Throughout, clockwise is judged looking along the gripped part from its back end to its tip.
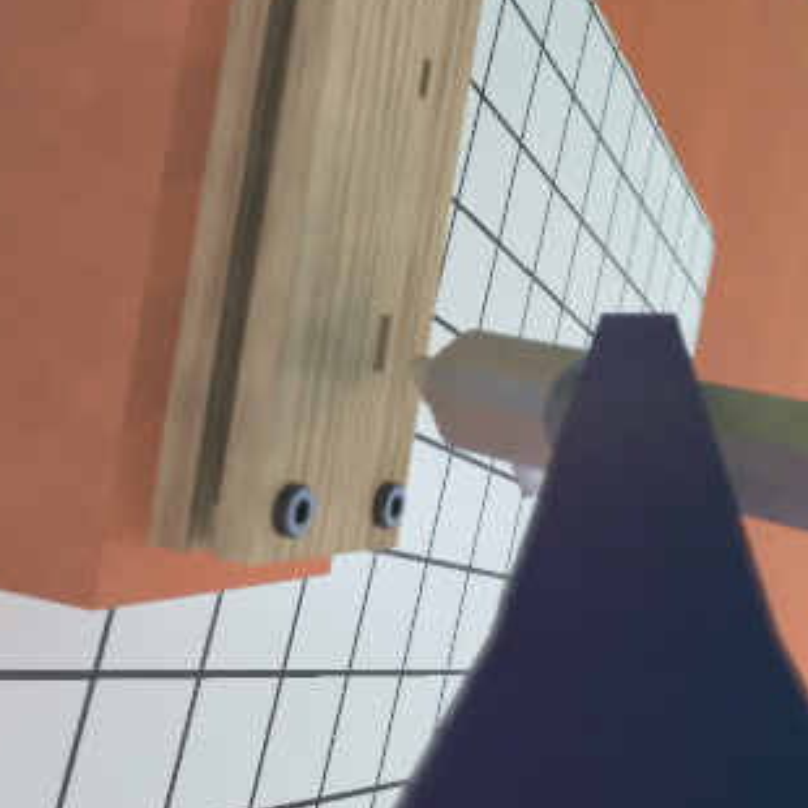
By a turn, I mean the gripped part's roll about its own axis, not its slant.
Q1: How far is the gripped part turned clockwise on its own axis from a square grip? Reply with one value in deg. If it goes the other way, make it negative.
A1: -12
